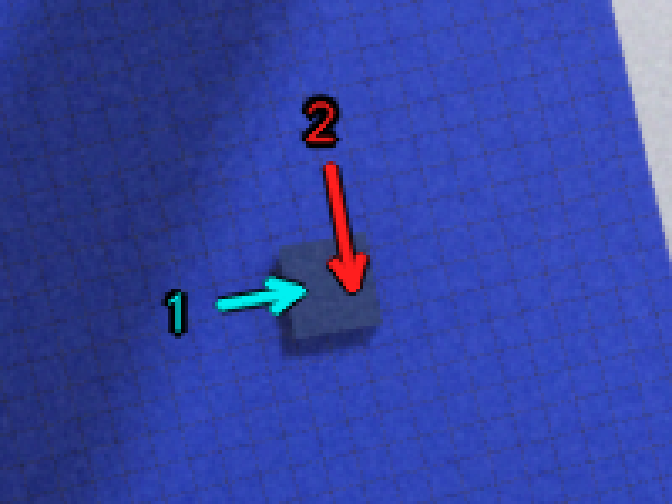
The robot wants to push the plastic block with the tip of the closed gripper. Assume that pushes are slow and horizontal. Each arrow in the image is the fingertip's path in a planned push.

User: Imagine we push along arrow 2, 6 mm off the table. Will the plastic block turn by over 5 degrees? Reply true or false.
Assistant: true
